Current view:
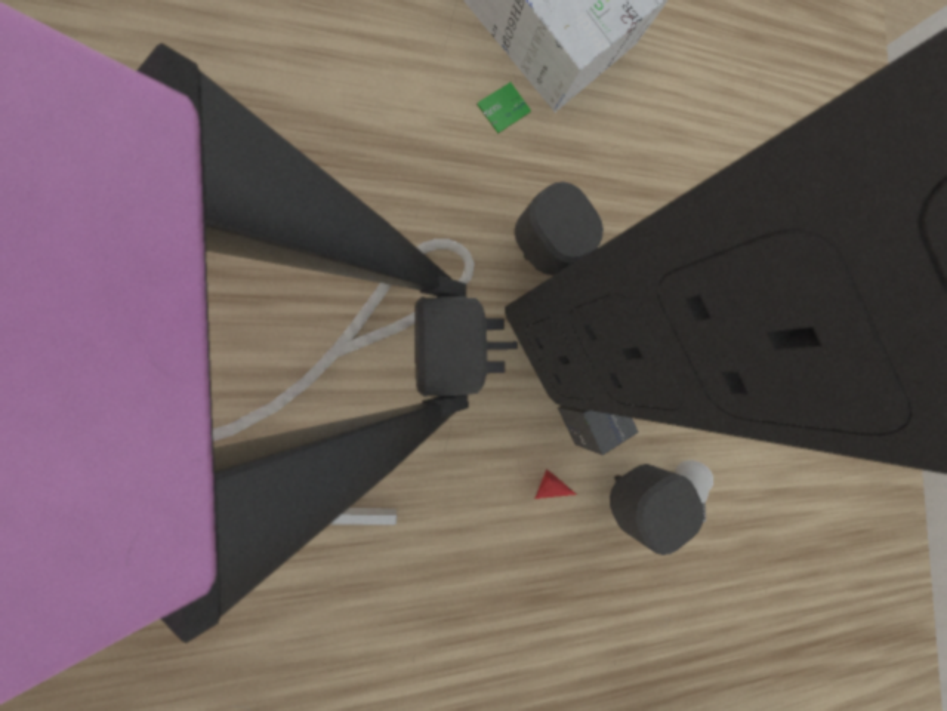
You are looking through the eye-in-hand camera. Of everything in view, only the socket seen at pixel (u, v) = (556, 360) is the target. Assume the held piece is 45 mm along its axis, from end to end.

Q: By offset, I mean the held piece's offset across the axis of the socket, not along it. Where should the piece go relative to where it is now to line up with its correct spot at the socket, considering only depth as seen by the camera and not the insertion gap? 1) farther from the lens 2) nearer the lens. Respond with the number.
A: 1
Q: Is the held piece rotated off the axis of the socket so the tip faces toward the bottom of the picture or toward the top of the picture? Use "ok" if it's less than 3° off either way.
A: down
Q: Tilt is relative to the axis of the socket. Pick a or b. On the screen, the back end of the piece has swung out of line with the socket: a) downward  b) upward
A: b
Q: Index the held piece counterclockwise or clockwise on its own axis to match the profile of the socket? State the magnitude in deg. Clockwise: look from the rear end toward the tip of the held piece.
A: counterclockwise, 4.6°
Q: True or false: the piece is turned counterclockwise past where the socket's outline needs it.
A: False
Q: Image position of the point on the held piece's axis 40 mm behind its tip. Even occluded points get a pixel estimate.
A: (428, 346)
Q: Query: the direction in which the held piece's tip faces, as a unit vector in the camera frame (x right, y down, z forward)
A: [0.98, -0.02, 0.22]
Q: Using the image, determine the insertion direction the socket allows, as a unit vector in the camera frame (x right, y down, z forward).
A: [0.85, -0.48, 0.23]
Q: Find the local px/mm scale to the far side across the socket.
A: 0.8
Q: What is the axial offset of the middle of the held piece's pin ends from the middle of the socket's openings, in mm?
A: 19.4 mm
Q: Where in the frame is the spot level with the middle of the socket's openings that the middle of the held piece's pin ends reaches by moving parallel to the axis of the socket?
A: (541, 327)
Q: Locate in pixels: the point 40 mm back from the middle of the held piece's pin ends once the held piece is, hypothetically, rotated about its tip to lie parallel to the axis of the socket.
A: (438, 386)
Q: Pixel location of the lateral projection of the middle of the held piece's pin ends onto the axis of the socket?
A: (526, 379)
